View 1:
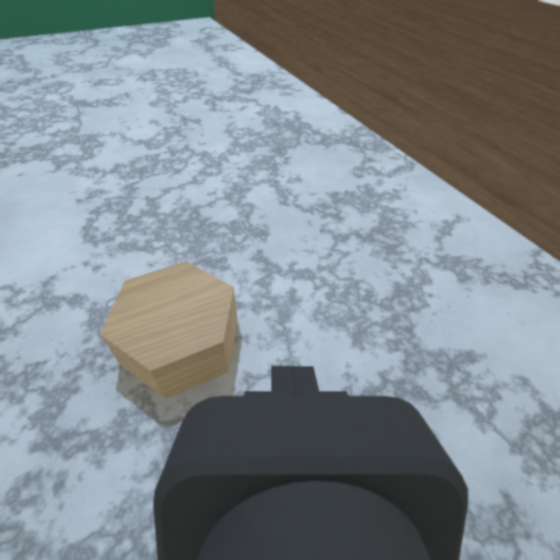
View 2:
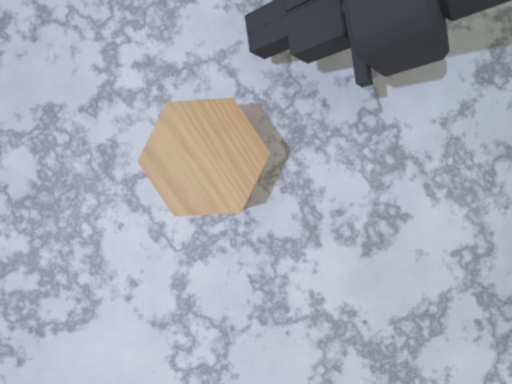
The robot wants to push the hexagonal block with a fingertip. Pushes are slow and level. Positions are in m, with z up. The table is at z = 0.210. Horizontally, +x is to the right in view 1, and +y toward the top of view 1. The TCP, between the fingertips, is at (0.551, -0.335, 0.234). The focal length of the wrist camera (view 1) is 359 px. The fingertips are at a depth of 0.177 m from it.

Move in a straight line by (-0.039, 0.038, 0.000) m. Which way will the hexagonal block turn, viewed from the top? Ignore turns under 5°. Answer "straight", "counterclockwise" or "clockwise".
counterclockwise
